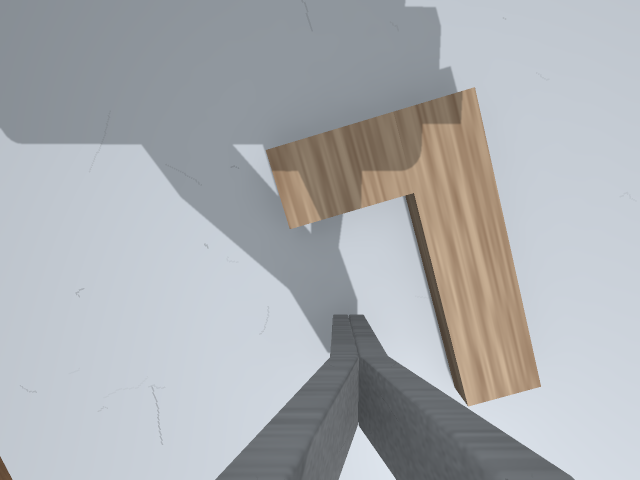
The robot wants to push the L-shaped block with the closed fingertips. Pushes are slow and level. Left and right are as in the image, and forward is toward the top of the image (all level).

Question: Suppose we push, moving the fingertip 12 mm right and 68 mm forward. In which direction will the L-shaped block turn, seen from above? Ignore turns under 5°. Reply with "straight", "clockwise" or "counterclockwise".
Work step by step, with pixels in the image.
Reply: The push goes from (348, 342) to (389, 125).
In the image, it goes mostly up.
The center of mass is at (428, 231).
The push's line passes left of the center of mass.
Pushing up, left of the center of mass, turns it clockwise.
Answer: clockwise
